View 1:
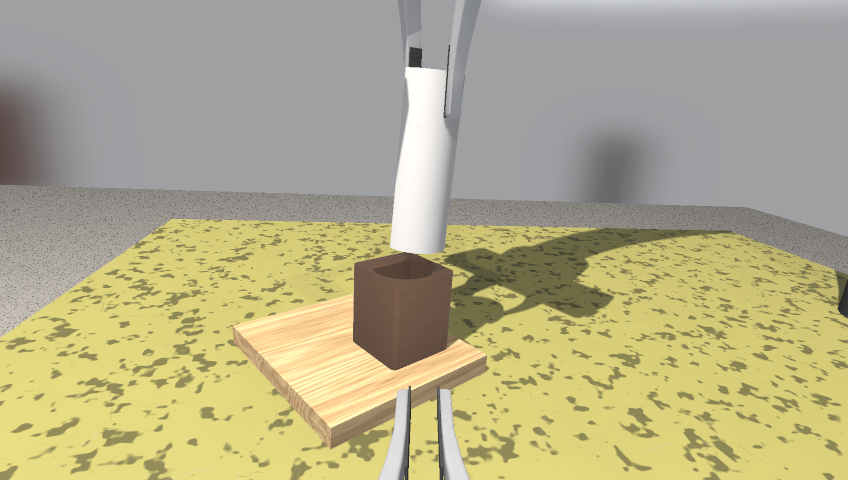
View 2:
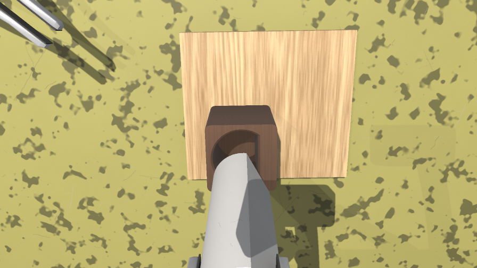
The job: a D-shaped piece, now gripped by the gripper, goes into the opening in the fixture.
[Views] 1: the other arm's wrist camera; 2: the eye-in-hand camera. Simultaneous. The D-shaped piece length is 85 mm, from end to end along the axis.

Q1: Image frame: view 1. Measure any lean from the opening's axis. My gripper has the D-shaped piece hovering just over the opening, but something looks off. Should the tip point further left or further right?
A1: Further right.
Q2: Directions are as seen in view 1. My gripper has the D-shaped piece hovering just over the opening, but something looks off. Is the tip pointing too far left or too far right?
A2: Too far left.
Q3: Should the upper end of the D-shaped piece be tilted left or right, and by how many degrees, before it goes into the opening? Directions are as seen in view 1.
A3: Left, 2.5 degrees
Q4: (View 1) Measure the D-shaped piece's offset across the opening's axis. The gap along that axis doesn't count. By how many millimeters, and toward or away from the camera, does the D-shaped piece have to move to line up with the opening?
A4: 5.5 mm toward the camera.
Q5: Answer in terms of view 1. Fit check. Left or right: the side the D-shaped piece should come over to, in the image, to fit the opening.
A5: Left
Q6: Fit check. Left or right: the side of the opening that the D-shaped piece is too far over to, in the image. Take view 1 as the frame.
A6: Right
